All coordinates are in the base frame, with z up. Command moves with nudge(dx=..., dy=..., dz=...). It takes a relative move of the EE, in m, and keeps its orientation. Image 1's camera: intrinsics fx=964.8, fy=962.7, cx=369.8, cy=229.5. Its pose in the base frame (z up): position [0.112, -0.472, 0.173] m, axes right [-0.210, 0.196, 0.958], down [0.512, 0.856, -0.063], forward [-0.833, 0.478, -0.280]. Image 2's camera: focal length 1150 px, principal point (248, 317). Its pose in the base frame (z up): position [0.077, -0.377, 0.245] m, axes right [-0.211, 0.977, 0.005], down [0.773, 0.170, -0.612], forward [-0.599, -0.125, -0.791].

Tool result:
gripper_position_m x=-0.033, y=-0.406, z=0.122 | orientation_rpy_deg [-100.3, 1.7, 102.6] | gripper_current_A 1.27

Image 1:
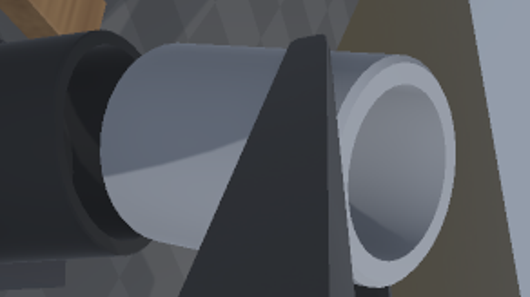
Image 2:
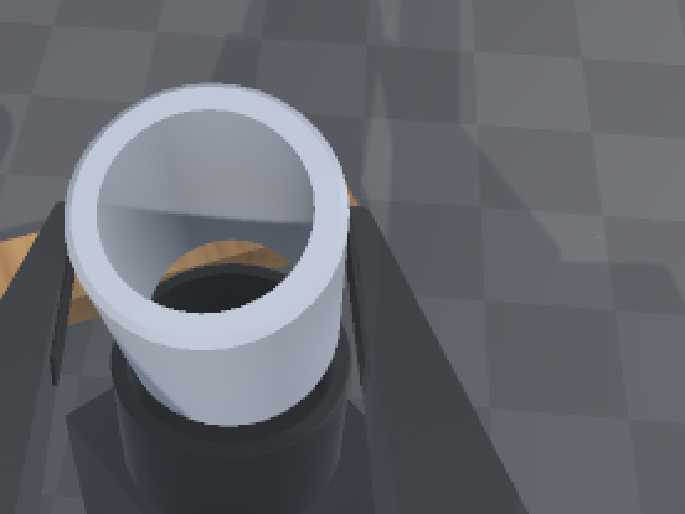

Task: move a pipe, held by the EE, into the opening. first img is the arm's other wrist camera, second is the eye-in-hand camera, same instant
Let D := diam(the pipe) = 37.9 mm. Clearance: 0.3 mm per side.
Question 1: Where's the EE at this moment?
x=-0.033, y=-0.406, z=0.122

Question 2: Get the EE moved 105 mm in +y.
nudge(dx=0.000, dy=0.105, dz=0.000)
